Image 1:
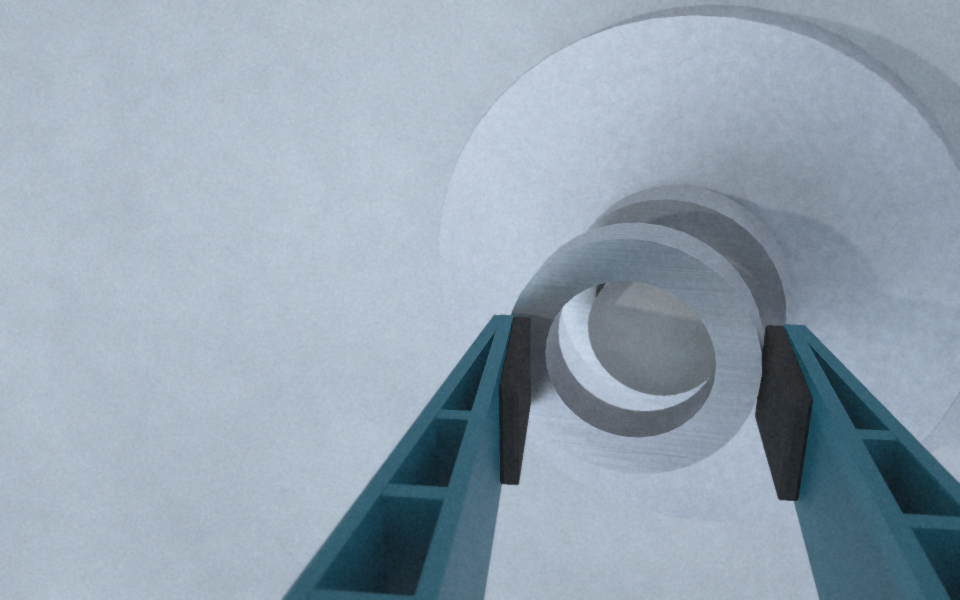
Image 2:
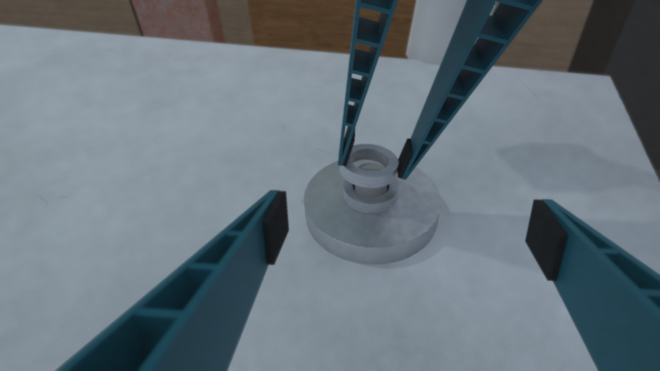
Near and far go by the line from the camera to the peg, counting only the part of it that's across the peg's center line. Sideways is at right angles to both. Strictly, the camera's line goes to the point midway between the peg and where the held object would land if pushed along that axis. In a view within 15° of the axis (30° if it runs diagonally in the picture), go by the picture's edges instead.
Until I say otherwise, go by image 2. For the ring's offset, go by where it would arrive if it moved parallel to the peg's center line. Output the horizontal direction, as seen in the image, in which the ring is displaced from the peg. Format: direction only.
left
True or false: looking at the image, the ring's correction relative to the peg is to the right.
True
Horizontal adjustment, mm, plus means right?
2 mm
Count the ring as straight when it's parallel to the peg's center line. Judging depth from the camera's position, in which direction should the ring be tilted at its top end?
Toward the camera's position
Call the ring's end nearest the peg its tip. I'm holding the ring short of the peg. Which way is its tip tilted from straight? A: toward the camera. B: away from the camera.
A
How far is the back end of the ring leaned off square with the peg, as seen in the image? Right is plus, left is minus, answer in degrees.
5°
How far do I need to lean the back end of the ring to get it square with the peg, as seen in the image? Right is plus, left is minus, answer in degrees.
-5°
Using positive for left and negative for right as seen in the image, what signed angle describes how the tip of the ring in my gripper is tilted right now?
5°
